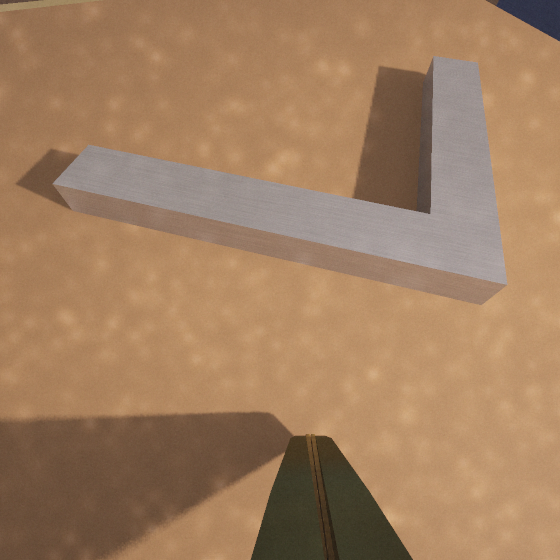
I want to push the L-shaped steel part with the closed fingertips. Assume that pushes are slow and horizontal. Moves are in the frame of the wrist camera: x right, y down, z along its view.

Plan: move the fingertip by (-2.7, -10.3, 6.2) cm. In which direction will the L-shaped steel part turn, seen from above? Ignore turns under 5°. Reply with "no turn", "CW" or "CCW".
CW

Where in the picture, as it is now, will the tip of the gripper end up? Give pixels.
(238, 146)

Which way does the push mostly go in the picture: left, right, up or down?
up
